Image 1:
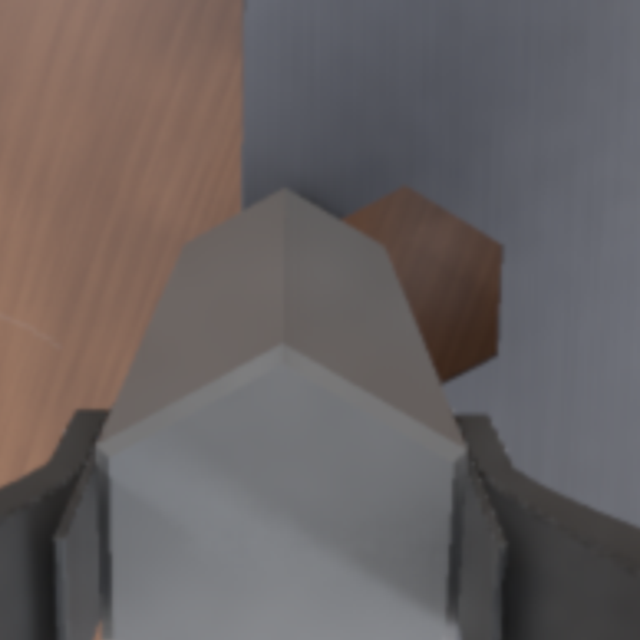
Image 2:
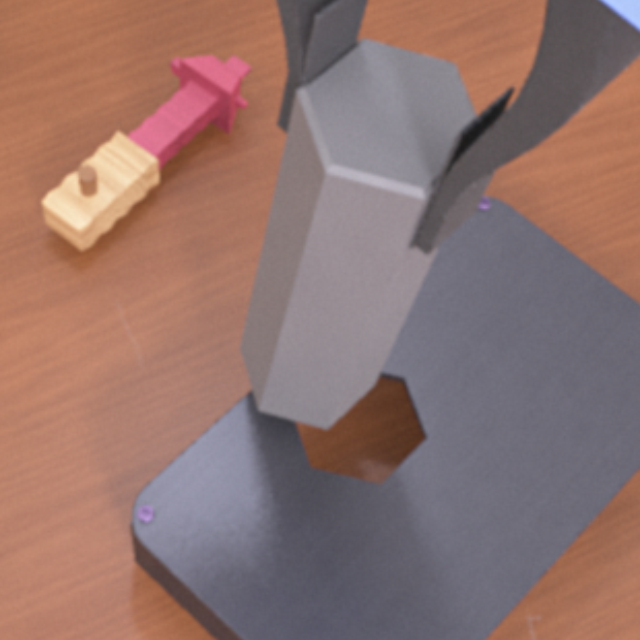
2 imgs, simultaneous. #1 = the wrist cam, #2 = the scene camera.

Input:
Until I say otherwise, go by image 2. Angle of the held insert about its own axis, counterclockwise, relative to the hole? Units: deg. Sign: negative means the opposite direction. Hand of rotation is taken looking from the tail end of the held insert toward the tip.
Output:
0.0

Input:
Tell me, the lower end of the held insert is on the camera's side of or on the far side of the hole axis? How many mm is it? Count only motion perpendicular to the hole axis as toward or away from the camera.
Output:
9.4 mm to the far side

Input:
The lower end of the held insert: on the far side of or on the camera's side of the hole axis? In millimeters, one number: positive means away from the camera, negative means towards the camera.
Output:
9.4

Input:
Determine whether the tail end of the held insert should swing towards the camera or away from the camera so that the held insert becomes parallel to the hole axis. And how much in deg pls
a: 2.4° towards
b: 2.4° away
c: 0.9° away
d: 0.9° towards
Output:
b

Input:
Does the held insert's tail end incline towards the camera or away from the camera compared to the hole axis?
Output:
Towards

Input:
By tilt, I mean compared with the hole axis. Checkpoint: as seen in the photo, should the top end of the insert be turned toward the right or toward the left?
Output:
left

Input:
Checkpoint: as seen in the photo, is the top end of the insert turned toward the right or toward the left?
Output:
right

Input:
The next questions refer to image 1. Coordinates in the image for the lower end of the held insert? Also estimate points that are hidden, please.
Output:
(283, 300)

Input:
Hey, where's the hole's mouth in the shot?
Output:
(402, 298)

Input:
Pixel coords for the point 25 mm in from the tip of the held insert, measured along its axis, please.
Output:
(283, 336)

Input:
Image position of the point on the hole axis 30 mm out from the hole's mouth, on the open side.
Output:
(399, 342)

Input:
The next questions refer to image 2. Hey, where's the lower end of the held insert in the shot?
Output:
(306, 368)

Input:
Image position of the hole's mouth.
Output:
(358, 421)

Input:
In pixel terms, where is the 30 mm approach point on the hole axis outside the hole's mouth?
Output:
(373, 364)

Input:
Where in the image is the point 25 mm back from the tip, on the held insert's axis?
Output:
(321, 323)

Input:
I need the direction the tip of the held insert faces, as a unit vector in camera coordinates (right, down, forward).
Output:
[-0.11, 0.41, 0.91]

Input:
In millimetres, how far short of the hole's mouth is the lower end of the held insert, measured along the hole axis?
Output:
4.2 mm

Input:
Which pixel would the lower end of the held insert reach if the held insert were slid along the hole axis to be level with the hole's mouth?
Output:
(305, 376)

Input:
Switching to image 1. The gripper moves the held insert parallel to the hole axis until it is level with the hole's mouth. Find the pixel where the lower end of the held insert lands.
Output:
(285, 295)
